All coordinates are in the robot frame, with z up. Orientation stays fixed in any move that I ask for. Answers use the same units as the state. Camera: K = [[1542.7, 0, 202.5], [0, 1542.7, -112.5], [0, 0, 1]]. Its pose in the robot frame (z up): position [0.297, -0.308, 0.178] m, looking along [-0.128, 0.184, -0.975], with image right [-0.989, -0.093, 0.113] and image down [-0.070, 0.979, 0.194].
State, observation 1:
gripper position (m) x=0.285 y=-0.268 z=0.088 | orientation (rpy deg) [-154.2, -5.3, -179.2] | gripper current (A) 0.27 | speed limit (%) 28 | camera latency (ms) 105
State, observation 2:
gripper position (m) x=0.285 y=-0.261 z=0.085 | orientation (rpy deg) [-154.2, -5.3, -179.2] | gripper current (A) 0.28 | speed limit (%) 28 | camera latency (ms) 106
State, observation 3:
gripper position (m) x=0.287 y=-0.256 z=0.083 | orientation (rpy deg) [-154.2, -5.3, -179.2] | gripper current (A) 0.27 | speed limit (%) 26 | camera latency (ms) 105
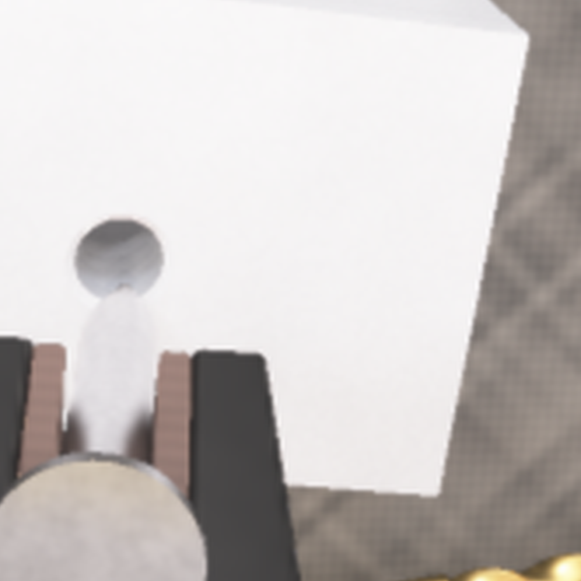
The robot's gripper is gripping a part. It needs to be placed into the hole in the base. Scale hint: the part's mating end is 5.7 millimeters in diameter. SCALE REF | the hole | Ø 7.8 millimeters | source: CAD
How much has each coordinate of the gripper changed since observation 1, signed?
x=0.002 y=0.012 z=-0.005
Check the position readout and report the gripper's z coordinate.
0.083 m
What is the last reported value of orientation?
[-154.2, -5.3, -179.2]
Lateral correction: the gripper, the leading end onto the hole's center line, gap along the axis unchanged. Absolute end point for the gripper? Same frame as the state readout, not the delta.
x=0.287 y=-0.254 z=0.083
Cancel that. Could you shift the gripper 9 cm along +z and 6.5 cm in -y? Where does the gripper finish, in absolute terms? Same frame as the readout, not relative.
x=0.287 y=-0.321 z=0.173
